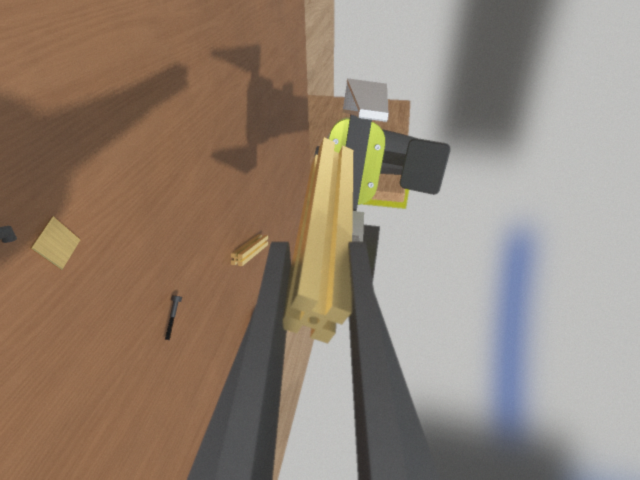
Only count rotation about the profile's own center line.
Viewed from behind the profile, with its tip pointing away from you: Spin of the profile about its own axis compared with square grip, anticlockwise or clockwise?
clockwise
